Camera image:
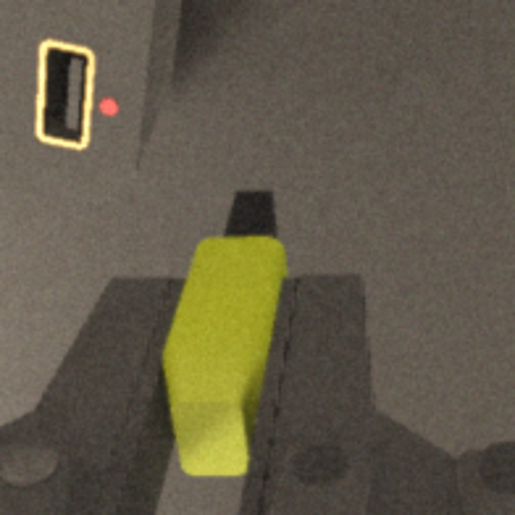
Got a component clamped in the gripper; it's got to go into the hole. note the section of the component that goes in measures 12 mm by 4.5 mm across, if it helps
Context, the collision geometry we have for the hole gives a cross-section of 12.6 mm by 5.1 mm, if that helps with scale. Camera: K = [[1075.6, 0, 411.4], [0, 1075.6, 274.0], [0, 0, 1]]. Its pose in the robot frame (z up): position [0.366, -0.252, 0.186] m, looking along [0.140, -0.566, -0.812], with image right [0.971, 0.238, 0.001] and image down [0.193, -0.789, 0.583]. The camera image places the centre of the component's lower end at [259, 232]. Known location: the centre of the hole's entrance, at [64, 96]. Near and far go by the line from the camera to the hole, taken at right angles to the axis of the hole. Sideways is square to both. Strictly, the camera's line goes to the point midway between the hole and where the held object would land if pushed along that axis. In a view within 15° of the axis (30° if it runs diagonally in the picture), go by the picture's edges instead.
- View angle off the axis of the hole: 31°
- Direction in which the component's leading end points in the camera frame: [0.00, -0.55, 0.83]
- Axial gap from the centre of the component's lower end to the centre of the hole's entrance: 0.86 cm
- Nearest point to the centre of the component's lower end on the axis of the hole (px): [45, 129]
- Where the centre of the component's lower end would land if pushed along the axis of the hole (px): [266, 195]
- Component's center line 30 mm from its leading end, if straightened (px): [224, 397]

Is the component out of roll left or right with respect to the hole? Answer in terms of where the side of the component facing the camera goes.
Left

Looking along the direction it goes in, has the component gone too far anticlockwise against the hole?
Yes

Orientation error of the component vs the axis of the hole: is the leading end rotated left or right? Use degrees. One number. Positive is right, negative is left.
+1

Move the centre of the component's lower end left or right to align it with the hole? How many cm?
Left, 2.71 cm

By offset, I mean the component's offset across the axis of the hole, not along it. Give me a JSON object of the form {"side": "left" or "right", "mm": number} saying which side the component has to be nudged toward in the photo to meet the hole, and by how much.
{"side": "left", "mm": 27.1}

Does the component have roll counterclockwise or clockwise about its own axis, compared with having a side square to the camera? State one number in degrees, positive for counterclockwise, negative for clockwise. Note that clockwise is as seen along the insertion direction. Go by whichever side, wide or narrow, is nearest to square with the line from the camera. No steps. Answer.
+16

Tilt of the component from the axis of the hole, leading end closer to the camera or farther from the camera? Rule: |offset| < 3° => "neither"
neither

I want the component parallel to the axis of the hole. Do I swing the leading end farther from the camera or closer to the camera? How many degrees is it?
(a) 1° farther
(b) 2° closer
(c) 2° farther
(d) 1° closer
b

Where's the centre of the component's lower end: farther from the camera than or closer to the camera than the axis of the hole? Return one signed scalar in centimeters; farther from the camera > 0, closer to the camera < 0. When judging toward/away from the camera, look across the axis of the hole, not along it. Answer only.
+0.31

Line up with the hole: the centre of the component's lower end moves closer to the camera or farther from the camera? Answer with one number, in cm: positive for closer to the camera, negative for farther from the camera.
+0.31

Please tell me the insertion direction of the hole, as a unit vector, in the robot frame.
[0.00, 0.00, -1.00]

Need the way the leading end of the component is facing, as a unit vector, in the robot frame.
[0.01, -0.04, -1.00]

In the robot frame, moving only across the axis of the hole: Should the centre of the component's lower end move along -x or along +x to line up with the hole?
-x
